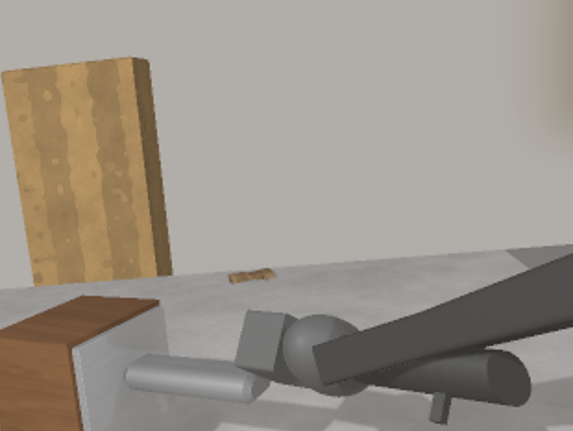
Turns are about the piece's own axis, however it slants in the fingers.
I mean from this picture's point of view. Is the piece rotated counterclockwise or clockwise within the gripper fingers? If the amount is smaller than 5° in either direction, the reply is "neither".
Clockwise
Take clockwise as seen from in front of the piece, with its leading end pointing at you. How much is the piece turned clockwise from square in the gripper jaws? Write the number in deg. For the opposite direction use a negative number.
-16
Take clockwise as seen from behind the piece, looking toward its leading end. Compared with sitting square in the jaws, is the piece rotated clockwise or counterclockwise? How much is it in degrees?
16° clockwise
